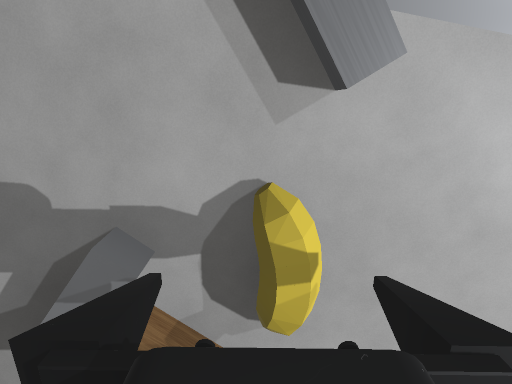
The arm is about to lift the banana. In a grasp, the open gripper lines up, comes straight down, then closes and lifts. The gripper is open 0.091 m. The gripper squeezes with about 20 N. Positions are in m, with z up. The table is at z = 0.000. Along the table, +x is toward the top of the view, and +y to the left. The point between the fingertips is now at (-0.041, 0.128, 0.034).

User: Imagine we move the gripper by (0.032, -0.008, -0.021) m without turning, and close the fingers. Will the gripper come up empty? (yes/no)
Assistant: yes
